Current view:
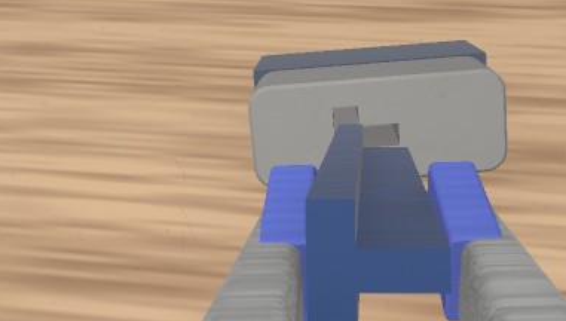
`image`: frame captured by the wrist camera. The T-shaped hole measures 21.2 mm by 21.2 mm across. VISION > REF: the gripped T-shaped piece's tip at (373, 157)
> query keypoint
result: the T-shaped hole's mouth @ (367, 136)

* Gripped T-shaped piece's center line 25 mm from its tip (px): (374, 174)
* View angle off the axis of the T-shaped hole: 17 degrees
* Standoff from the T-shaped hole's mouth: 23 mm
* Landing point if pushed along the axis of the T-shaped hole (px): (368, 134)
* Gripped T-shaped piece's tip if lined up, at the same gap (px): (372, 160)

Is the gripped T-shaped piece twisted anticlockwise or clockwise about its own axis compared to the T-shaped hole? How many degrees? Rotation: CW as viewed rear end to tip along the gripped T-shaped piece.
3 degrees clockwise

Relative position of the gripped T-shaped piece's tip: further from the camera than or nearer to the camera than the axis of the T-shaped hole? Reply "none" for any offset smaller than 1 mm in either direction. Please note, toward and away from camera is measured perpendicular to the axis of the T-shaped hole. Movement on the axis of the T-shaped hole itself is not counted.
none

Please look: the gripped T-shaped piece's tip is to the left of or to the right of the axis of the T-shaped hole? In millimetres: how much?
1 mm right

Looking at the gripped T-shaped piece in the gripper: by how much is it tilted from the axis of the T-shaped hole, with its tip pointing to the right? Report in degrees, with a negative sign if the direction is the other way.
2

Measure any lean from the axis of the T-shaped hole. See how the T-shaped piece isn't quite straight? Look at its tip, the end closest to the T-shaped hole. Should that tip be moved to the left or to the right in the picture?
Left

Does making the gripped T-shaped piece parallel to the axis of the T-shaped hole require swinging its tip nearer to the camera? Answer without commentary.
Yes
